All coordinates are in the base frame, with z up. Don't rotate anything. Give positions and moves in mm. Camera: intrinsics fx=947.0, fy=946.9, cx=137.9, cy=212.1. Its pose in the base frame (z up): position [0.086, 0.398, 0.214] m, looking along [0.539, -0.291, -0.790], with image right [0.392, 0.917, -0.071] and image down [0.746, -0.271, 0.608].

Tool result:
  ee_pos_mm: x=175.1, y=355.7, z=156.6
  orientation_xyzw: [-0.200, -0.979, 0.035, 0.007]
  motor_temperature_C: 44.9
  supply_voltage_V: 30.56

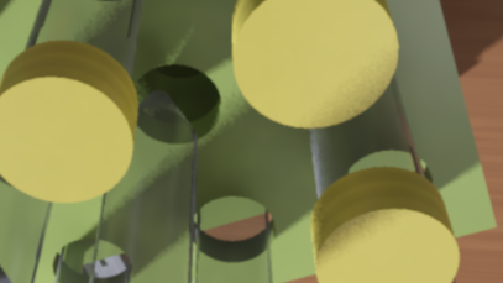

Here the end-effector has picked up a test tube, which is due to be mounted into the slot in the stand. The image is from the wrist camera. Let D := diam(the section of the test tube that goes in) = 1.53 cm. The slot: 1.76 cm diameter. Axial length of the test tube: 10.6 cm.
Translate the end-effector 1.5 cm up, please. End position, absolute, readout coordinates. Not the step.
x=175.1, y=355.7, z=171.6
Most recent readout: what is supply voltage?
30.56 V
